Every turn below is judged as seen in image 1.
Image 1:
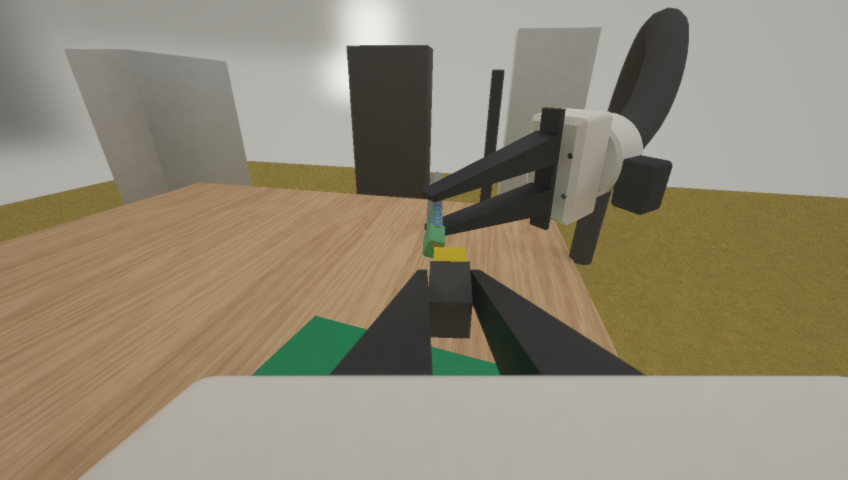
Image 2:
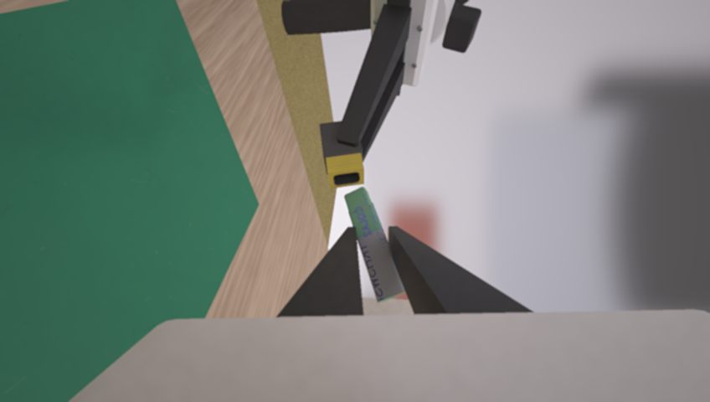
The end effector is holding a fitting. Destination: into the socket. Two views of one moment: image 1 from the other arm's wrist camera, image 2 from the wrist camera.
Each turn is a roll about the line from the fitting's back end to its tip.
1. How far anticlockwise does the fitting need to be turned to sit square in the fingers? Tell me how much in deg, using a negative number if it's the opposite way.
+21.4

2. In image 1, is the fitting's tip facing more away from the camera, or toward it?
toward

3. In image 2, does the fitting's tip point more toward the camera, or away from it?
away
